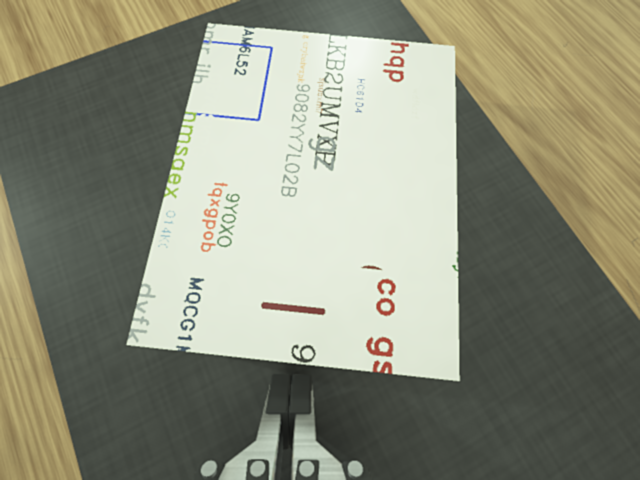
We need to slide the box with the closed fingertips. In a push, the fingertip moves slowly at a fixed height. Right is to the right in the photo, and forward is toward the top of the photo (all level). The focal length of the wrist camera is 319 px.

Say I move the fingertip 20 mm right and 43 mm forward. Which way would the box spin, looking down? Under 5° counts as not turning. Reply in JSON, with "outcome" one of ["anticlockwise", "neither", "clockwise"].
{"outcome": "anticlockwise"}
